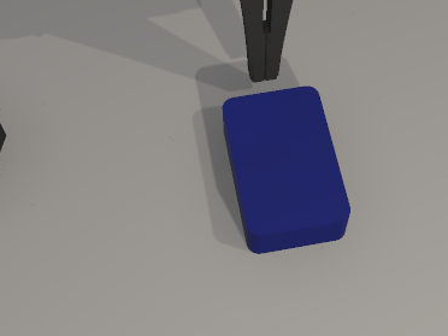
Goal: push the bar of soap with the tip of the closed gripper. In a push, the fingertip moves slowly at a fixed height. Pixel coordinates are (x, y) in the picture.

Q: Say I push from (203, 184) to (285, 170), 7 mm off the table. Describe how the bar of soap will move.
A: It slides along with almost no turn.
